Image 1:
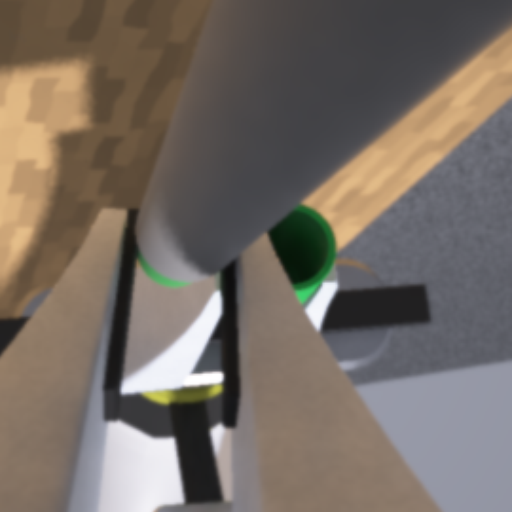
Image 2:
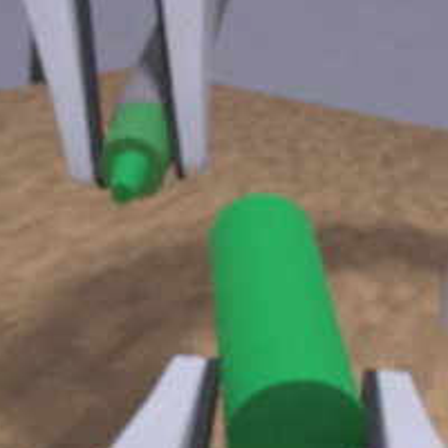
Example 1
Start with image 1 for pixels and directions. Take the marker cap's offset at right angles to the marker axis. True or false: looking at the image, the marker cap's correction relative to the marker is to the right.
False
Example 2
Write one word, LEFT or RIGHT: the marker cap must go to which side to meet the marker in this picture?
LEFT
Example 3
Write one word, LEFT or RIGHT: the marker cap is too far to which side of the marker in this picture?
RIGHT
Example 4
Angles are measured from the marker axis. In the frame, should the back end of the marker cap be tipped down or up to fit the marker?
up
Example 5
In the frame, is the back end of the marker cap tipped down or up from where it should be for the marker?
down
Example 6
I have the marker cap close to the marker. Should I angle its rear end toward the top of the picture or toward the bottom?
Top
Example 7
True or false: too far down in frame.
False
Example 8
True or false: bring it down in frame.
True
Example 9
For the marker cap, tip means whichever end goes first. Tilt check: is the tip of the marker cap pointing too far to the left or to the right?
left
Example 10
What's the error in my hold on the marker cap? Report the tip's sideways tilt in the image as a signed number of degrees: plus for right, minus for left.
-9°
